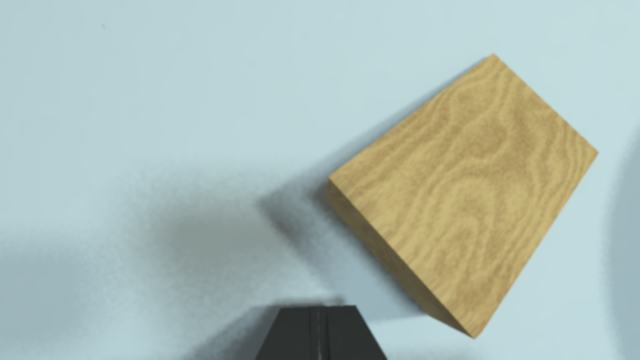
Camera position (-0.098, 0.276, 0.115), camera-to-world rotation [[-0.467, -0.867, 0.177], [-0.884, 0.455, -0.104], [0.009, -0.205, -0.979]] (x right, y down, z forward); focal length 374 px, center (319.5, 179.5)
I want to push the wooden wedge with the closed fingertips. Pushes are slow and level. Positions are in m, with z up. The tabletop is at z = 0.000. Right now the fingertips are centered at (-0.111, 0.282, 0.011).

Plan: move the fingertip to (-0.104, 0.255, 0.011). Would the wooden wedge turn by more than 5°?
No

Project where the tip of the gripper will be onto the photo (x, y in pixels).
(395, 240)
